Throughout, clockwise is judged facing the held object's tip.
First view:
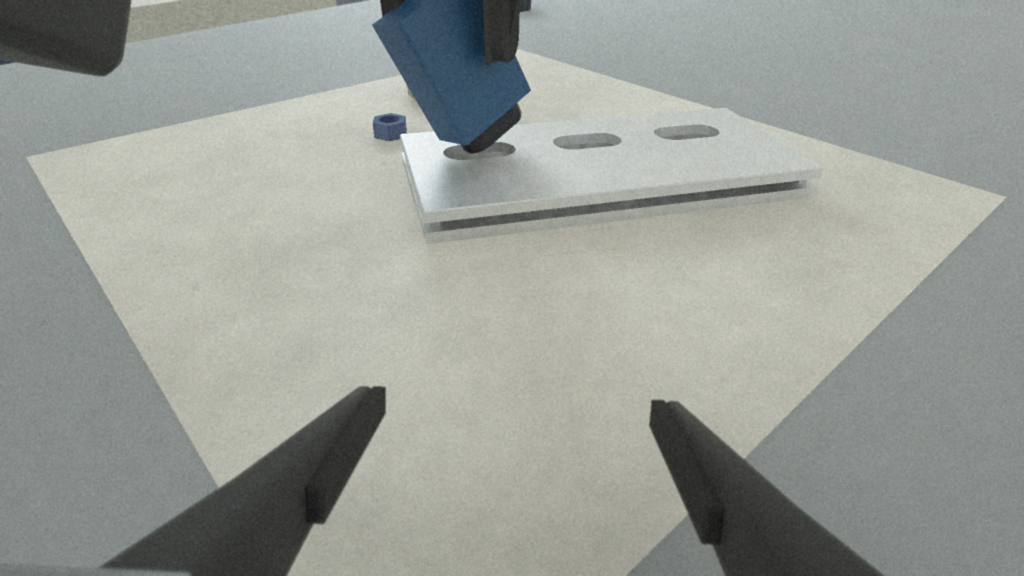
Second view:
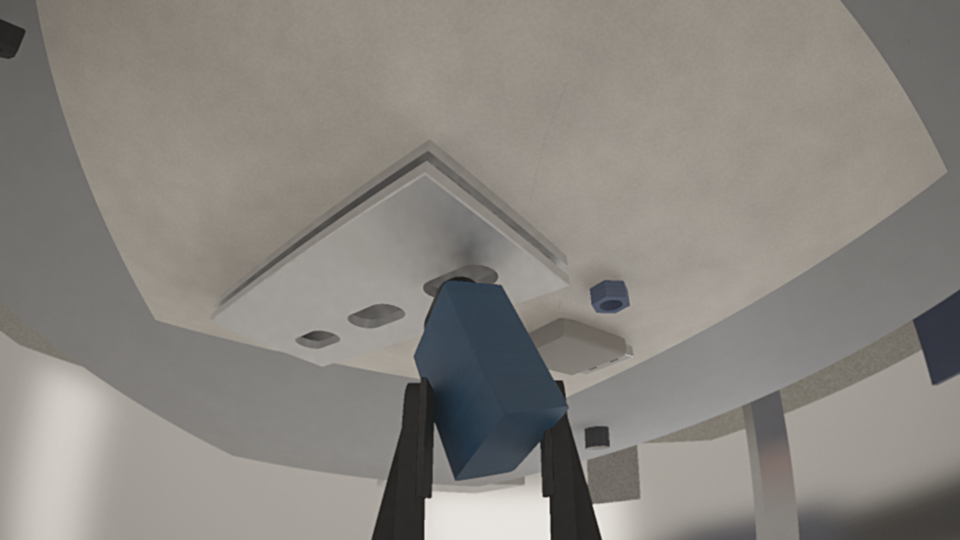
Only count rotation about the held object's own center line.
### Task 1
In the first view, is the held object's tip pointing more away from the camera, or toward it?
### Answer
away
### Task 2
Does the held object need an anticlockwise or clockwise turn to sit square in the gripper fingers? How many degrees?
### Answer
26° clockwise
